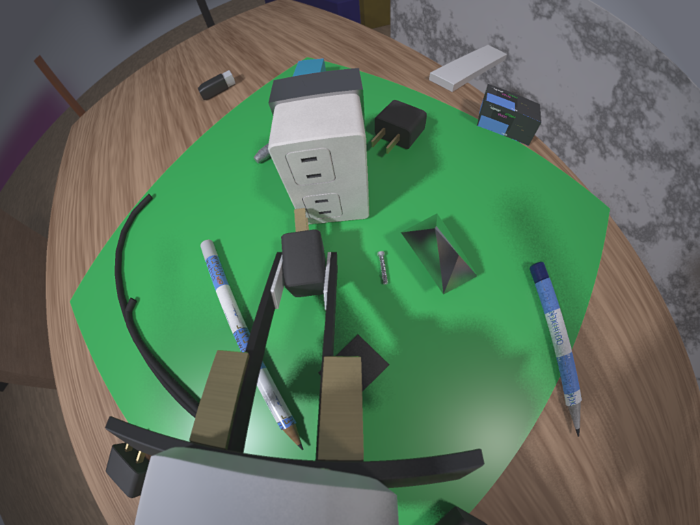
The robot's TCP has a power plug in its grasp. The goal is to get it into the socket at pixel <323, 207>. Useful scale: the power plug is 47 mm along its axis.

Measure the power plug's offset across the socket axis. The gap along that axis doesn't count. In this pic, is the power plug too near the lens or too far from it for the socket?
Too far
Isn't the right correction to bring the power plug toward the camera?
Yes
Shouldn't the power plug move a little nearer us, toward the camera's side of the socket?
Yes
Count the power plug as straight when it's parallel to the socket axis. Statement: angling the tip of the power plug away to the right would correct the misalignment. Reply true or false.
true
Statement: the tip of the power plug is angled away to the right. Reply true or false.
false
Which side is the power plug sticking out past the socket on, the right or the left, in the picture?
left
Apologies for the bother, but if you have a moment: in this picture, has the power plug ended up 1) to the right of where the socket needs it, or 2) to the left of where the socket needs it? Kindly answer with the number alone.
2
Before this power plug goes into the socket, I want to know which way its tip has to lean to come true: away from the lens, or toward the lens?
Away from the lens
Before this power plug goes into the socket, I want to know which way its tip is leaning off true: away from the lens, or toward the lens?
Toward the lens
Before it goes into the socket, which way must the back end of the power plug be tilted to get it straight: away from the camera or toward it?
The back end must be tilted 4° toward the camera.
